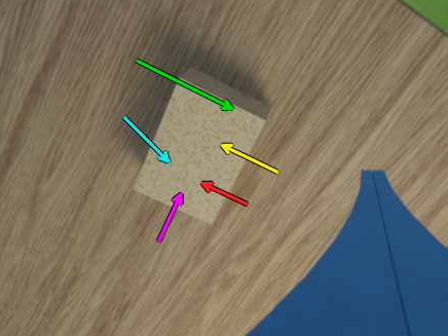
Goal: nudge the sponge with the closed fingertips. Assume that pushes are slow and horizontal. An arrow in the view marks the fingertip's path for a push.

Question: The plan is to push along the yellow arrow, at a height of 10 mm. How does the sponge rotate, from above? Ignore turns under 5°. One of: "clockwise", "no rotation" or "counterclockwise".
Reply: counterclockwise
